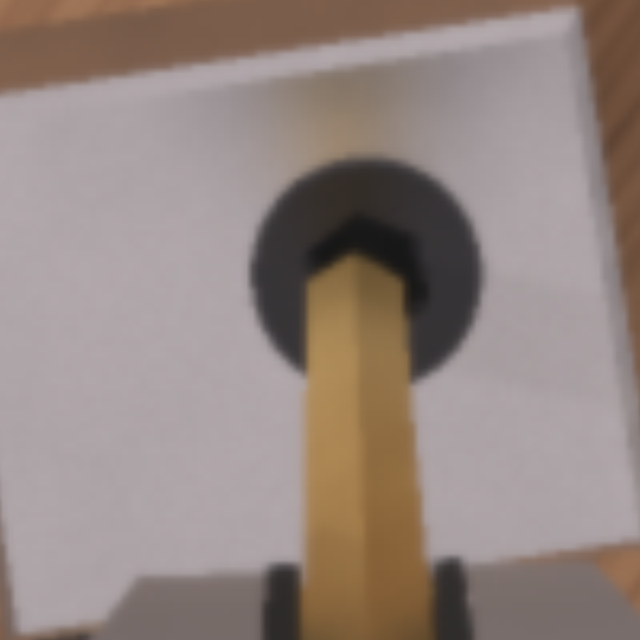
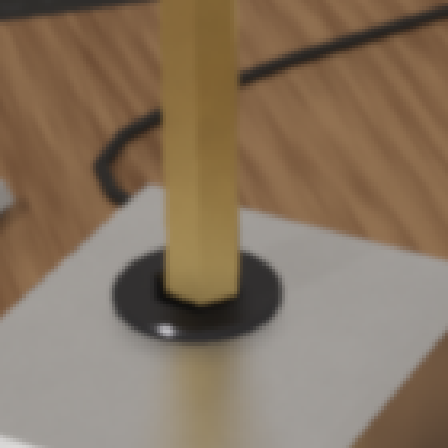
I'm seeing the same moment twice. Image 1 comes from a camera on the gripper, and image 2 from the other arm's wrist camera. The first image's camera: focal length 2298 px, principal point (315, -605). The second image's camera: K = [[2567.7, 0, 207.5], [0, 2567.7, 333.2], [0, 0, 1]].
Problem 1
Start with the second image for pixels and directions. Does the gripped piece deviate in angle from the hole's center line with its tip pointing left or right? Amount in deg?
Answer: Left, 0.2°
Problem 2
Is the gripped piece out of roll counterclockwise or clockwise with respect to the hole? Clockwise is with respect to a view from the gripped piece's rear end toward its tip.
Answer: Clockwise
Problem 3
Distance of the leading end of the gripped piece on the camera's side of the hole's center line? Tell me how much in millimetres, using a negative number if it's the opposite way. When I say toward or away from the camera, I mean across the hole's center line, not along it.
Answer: 1.7
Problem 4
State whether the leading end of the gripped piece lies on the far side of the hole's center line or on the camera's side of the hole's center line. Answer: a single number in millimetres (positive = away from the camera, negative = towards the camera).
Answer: -1.7
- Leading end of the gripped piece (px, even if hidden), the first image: (355, 305)
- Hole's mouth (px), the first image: (366, 279)
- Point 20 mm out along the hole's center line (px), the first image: (373, 384)
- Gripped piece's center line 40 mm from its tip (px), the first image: (364, 557)
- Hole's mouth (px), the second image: (196, 285)
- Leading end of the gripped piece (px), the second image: (203, 286)
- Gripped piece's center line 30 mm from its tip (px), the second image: (199, 33)
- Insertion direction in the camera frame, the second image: [0.02, 0.84, 0.55]
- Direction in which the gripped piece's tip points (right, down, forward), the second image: [0.01, 0.83, 0.55]
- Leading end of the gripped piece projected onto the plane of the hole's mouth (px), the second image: (204, 294)
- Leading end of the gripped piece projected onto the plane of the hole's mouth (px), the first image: (355, 300)
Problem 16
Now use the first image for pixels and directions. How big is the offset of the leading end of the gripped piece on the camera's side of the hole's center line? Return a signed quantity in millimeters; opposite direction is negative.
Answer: -1.6
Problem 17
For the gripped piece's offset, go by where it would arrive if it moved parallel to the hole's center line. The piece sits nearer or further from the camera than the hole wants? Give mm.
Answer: Further, 1.6 mm.
